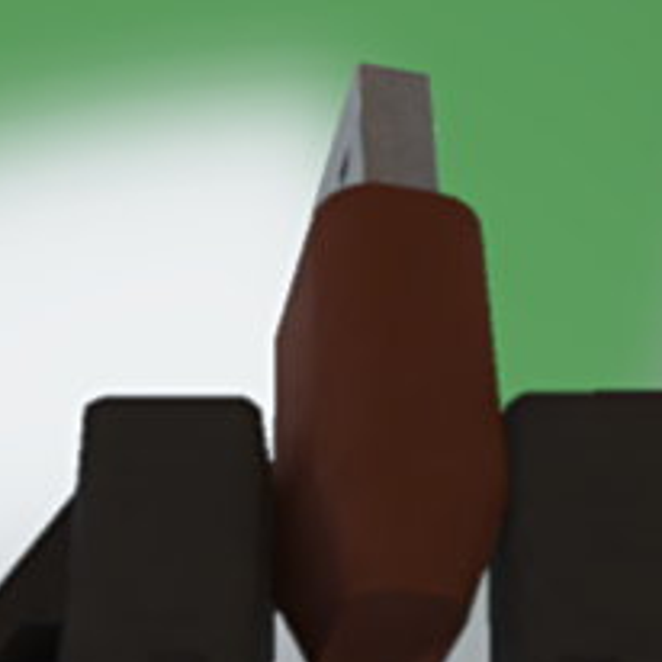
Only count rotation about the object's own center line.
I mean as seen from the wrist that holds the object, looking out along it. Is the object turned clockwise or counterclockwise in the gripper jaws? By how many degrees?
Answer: 16° clockwise
